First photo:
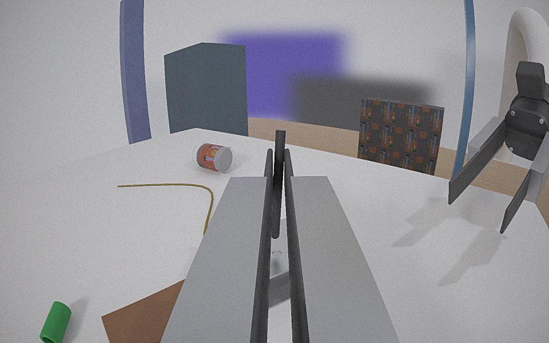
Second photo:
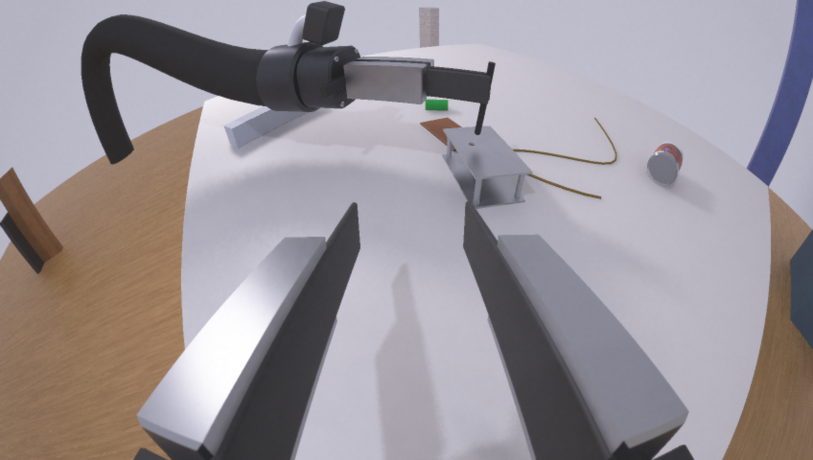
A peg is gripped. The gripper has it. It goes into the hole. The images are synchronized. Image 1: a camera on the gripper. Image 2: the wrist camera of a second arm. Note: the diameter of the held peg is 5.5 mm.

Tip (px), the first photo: (274, 238)
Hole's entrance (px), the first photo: (276, 253)
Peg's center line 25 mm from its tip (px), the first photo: (276, 201)
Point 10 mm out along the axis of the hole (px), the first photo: (276, 241)
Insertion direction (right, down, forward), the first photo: [0.02, 0.93, 0.36]
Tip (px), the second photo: (477, 134)
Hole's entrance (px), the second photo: (471, 144)
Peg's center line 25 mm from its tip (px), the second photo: (482, 109)
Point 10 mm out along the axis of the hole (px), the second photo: (472, 133)
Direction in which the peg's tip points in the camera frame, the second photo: [-0.05, 0.65, 0.76]
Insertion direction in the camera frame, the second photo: [0.03, 0.72, 0.69]
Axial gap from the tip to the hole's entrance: 9.3 mm
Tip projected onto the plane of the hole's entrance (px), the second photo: (476, 144)
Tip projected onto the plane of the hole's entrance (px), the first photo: (274, 249)

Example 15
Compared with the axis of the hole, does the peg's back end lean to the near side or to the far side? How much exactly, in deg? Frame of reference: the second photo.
4.5° to the near side

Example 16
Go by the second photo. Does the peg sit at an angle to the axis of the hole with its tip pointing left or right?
Left

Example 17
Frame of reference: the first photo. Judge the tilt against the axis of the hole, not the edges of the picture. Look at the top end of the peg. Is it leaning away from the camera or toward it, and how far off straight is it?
Away from the camera, 6.4 degrees

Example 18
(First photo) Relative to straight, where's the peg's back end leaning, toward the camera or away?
It's leaning away from the camera.
